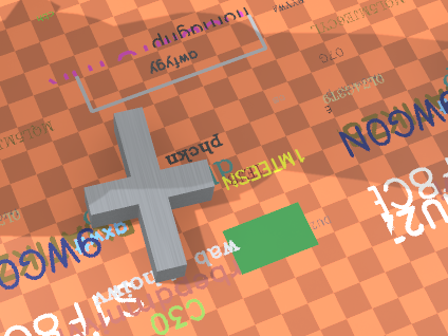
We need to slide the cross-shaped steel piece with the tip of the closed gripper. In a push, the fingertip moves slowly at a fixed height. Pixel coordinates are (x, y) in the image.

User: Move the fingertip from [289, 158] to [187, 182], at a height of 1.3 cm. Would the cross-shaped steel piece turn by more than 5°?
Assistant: No
